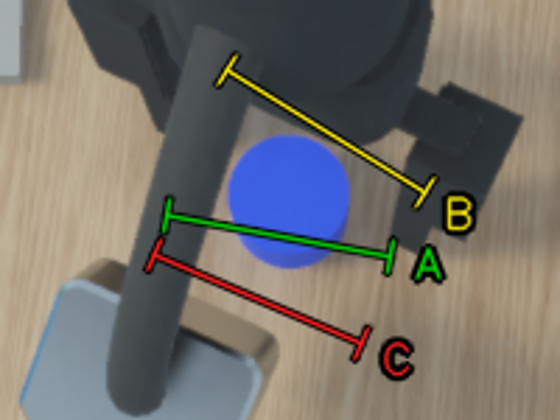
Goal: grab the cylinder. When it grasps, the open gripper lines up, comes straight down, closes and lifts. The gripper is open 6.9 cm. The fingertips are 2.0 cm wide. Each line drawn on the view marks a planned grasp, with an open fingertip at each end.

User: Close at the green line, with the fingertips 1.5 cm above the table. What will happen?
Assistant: It's held firmly, and lifts cleanly.
